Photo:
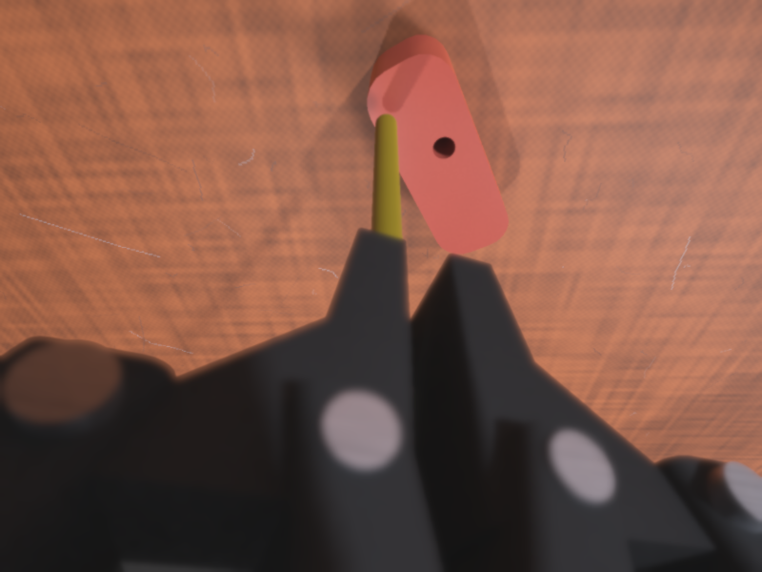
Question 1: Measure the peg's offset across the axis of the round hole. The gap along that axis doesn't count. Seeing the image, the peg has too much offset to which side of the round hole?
The left

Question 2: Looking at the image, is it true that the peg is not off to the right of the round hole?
Yes

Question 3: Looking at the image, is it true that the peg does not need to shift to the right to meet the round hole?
No

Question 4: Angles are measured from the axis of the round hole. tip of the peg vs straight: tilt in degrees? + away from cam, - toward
-2°

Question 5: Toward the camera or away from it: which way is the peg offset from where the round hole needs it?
Toward
